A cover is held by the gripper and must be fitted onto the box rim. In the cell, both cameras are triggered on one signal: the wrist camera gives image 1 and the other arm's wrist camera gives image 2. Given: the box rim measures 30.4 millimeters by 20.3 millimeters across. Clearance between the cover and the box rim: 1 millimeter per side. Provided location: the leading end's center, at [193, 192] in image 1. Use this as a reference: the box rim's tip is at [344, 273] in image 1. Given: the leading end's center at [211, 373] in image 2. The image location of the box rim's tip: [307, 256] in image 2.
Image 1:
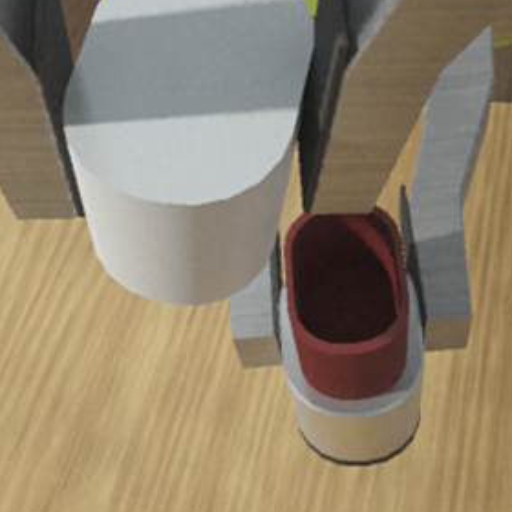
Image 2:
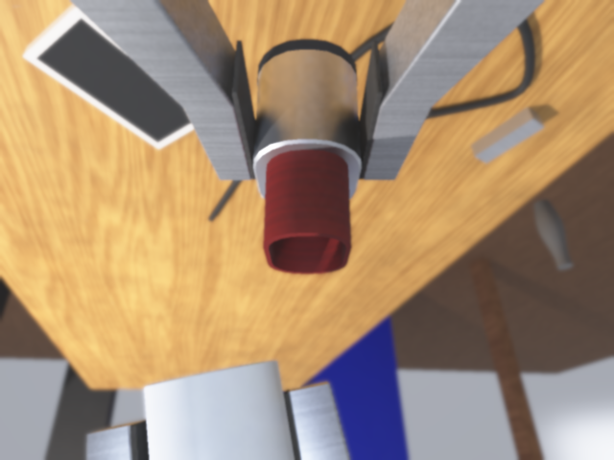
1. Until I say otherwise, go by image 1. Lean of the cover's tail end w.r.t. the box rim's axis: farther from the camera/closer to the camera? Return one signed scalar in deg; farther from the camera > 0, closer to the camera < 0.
-6
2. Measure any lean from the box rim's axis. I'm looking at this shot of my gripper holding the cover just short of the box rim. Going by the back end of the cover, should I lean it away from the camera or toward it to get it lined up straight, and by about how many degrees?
Away from the camera, 6°
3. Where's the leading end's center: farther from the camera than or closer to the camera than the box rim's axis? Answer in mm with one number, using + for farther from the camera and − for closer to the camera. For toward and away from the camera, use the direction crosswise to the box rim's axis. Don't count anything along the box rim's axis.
3.3
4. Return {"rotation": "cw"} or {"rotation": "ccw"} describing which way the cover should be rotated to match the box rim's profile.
{"rotation": "ccw"}
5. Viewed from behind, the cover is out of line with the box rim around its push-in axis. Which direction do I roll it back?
Counterclockwise
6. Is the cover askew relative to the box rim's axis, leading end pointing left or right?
left
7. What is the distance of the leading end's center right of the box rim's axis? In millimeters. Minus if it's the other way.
-20.3
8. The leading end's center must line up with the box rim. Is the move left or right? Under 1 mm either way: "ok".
right
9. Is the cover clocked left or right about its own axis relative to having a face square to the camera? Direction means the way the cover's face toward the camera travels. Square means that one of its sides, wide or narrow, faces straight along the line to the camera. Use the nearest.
left
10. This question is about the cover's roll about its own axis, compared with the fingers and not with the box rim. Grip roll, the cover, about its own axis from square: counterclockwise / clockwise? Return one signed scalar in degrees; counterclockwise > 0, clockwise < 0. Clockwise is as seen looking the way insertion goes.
-15
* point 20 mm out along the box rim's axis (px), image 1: [338, 205]
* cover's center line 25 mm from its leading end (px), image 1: [191, 79]
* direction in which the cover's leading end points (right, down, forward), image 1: [0.00, 0.38, 0.92]
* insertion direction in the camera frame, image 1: [0.20, 0.45, 0.87]
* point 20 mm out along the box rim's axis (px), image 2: [307, 341]
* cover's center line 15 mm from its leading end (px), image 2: [221, 449]
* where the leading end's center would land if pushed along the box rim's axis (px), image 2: [221, 255]
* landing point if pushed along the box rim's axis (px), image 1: [225, 283]
